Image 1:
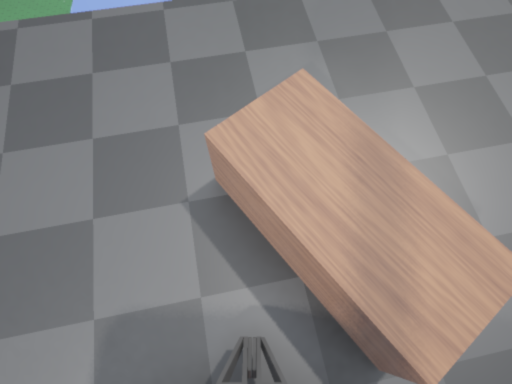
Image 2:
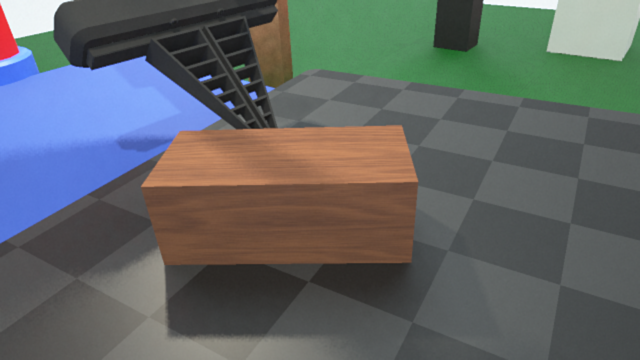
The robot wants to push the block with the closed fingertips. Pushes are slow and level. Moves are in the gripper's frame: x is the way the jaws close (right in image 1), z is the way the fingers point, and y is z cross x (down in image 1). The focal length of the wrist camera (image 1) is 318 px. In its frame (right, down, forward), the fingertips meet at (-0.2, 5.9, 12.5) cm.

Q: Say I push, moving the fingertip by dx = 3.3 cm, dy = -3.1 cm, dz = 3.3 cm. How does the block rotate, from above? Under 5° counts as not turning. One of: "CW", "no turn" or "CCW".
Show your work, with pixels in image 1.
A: The push goes from (252, 341) to (327, 229).
In image 1, it goes mostly up.
The center of mass is at (339, 215). Projected to the push's height, it's at (335, 220).
The push's line passes through the center of mass.
Pushing up, through the center of mass, slides it with almost no turn.
Answer: no turn
